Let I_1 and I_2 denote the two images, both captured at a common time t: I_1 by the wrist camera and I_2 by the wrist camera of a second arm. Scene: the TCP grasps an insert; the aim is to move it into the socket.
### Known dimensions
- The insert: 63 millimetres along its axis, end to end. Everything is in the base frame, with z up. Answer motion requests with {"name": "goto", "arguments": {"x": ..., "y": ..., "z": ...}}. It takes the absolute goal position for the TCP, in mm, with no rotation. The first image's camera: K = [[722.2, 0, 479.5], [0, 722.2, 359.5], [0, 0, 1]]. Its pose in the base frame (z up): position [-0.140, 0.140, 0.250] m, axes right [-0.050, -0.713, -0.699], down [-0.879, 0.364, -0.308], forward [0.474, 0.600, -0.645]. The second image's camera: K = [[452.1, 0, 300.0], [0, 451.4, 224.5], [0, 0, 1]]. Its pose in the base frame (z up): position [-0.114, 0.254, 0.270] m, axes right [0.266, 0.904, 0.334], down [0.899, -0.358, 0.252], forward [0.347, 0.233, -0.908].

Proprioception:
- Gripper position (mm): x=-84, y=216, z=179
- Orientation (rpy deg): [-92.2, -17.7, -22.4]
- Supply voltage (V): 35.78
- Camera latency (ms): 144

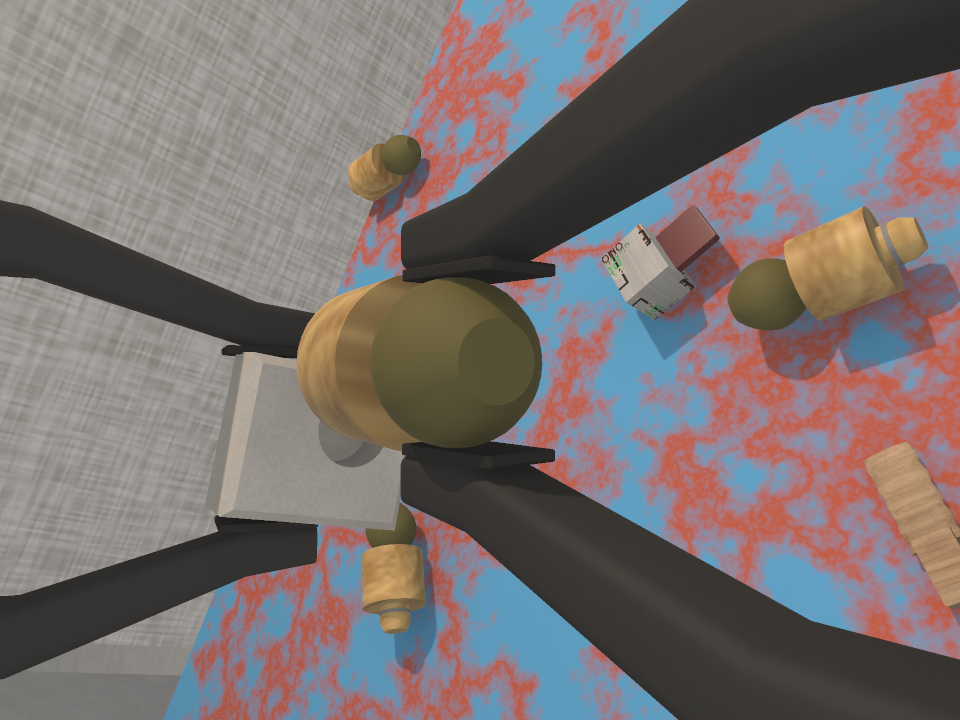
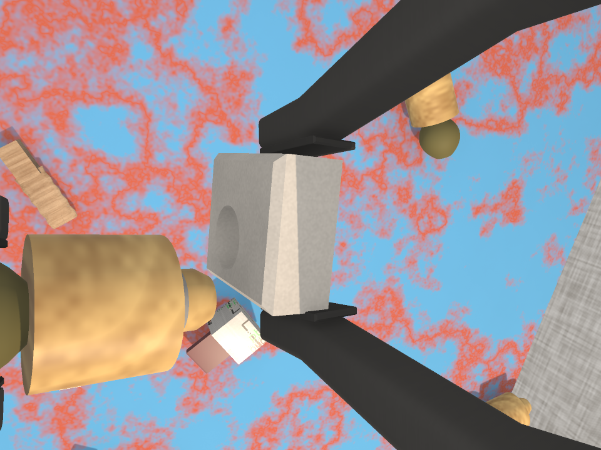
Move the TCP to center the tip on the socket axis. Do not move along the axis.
{"name": "goto", "arguments": {"x": -96, "y": 221, "z": 172}}
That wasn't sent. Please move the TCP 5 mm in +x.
{"name": "goto", "arguments": {"x": -79, "y": 216, "z": 179}}
